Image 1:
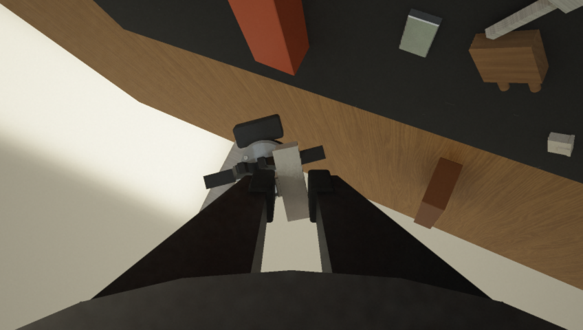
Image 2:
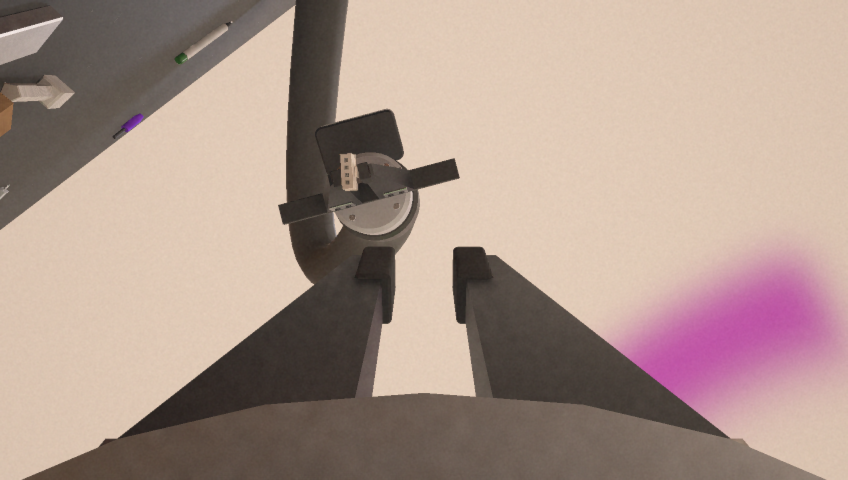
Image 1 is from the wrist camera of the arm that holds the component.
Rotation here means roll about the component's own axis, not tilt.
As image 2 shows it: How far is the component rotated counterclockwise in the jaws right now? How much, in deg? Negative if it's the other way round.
-12
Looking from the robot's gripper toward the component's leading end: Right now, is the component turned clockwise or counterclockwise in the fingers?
Counterclockwise
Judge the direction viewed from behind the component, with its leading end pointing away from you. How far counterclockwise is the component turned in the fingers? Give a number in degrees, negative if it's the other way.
12
